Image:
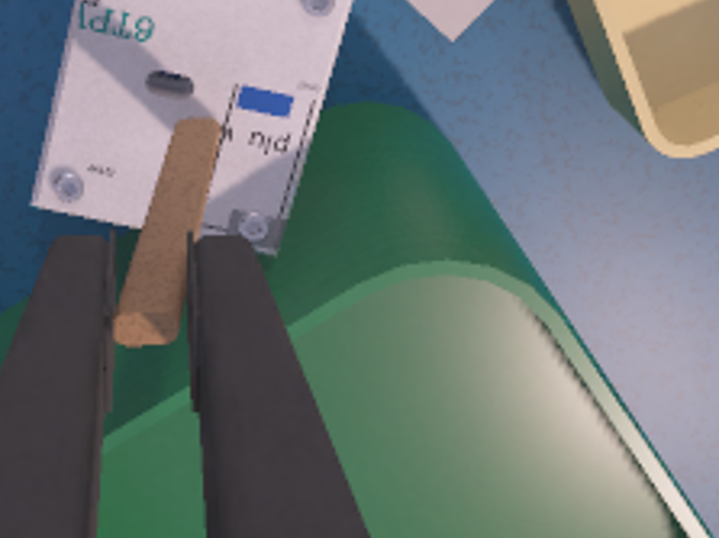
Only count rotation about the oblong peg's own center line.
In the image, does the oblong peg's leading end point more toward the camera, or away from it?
away
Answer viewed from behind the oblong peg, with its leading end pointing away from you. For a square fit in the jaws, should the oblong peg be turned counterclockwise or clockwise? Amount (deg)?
clockwise, 8 deg
